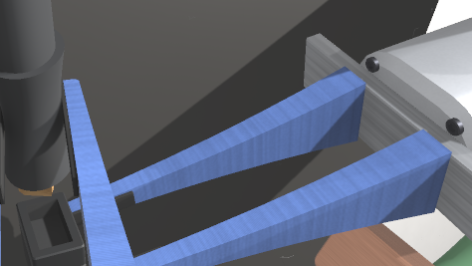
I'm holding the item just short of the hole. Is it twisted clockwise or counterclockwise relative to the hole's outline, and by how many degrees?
Clockwise, 23 degrees.
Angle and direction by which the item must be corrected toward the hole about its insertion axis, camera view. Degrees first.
23° counterclockwise
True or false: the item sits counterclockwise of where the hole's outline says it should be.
False.
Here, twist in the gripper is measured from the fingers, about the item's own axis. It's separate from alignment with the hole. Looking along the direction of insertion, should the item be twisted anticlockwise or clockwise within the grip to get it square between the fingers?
anticlockwise
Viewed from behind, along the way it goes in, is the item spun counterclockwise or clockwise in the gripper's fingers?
clockwise
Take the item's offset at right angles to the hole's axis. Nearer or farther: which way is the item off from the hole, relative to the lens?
Farther
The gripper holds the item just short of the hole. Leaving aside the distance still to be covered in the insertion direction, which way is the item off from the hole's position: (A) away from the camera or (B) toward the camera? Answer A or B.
A
